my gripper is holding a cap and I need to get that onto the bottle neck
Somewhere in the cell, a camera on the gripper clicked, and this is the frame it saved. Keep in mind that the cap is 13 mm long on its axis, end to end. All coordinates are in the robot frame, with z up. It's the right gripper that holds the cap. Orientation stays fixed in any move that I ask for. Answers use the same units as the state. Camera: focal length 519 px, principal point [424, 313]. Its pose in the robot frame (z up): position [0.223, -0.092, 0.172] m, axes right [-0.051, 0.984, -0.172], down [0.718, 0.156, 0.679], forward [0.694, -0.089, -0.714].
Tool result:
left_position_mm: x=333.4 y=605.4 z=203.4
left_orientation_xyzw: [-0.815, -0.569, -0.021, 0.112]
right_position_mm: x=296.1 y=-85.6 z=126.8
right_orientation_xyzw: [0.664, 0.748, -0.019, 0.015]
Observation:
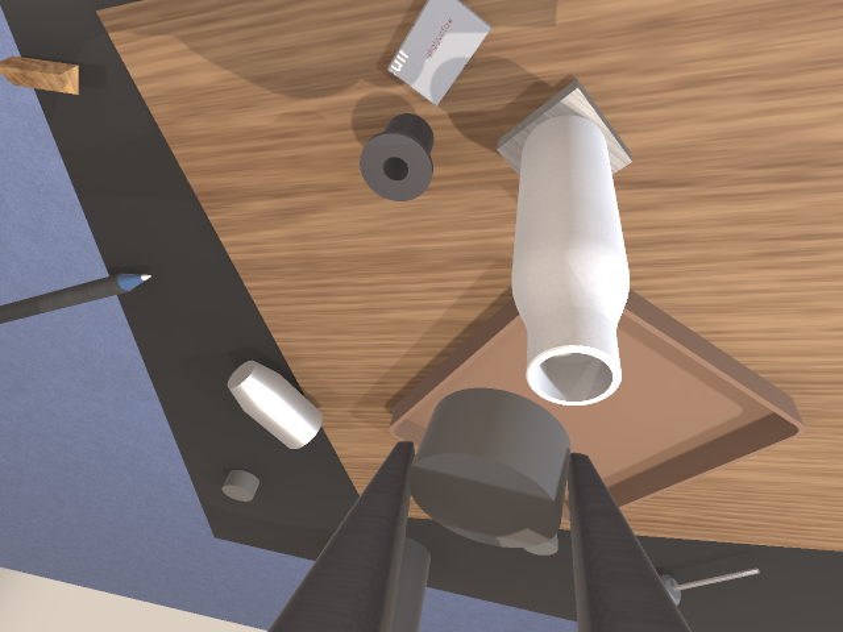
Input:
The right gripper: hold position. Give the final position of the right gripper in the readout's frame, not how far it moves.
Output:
x=296.1 y=-85.6 z=126.8

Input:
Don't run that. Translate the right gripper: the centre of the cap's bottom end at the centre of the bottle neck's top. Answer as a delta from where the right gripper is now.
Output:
x=4.9 y=14.0 z=-19.6
